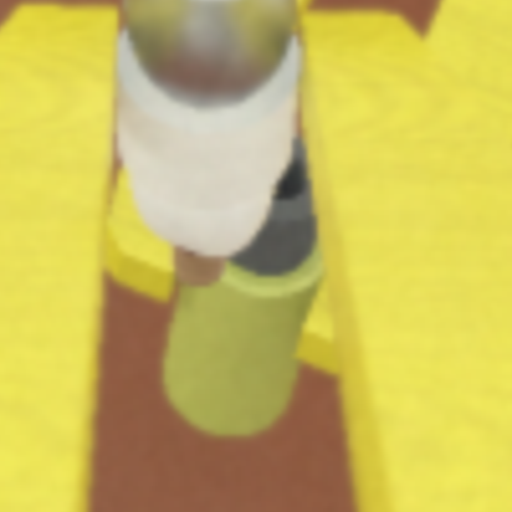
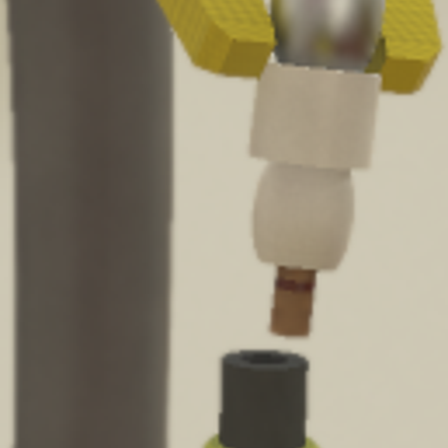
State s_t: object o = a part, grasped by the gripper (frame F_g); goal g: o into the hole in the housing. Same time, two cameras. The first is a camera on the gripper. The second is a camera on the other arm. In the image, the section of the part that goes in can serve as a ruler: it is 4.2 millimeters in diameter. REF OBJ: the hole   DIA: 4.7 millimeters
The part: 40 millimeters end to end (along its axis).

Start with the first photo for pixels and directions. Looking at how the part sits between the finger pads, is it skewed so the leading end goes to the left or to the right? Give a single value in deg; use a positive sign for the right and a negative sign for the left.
0

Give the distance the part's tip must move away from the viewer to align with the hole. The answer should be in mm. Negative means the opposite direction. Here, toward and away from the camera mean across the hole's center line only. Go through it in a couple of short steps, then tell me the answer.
The first photo: leading end at (199, 264), hole at (278, 175)
The second photo: leading end at (289, 334), hole at (264, 359)
Let g be the gap along the axis, d the offset away from the first photo's camera, and s the offset to the right in the first photo
s ≈ -4.5 mm
In the first photo it looks -8.2 mm out along the axis: 0.56 g + 0.83 d + 0.02 s = -8.2
In the second photo it looks 2.7 mm out along the axis: 0.98 g - 0.21 d - 0.04 s = 2.7
Solving: g = 0.4 mm, d = -10.1 mm
So: 10.1

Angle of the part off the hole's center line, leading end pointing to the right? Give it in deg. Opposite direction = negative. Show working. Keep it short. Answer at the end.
Leading end at (199, 264)
30 mm back along its center line: (209, 36)
If it were straight, that would be at (249, 36)
The difference has a component of 39.1 px to the left
At about 14.58 px/mm, that's 39.1 / 14.58 = 2.7 mm
Its back end leans asin(2.7 / 30) = 5° that way, so its leading end points to the right
So: 5

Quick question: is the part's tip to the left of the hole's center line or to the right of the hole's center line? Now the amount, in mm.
left, 4.5 mm
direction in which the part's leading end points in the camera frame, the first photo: [0.00, 0.67, 0.74]
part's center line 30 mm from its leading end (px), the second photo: (322, 44)
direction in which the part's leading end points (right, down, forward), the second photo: [-0.11, 0.99, 0.12]
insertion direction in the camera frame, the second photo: [-0.03, 0.99, 0.16]
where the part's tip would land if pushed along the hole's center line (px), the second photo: (289, 337)
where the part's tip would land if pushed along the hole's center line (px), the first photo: (198, 267)

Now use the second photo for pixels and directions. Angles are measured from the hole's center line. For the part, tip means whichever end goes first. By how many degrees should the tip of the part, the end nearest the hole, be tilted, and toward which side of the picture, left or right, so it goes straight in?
5° to the right

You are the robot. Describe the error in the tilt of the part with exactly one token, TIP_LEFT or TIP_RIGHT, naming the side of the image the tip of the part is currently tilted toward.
TIP_LEFT

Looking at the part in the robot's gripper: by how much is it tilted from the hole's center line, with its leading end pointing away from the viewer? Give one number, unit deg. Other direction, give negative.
-2

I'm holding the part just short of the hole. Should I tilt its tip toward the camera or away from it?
Away from the camera.
